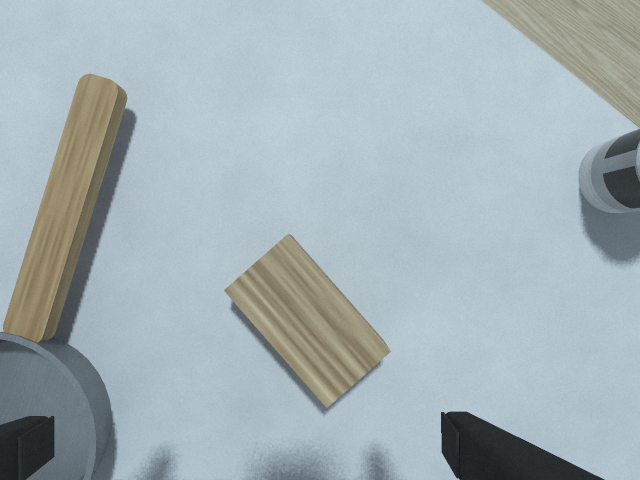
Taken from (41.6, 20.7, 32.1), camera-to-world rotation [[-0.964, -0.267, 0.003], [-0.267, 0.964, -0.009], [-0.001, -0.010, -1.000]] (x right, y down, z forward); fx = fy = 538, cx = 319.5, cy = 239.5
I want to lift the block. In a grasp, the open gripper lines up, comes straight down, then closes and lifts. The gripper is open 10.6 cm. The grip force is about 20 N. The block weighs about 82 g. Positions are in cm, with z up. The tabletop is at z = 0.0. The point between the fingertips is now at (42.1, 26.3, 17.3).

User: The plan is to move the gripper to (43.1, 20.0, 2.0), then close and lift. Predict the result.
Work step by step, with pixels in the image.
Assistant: Open fingertips: (203, 227) and (393, 225)
Their height above the table: 2.0 cm
Way in: clear.
The fingers overlap it by 1.7 cm from their tips.
They meet a corner or a slope.
That's too steep for friction to hold.
Answer: It slips out as the fingers close.

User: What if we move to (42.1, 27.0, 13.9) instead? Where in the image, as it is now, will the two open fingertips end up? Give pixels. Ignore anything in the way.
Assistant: (97, 422) and (412, 419)

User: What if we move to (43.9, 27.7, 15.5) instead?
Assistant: (17, 447) and (361, 443)

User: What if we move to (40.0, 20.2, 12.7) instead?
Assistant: (220, 245) and (514, 242)

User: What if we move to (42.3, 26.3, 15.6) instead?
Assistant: (78, 415) and (425, 412)

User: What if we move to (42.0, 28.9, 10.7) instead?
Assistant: (121, 442) and (389, 439)
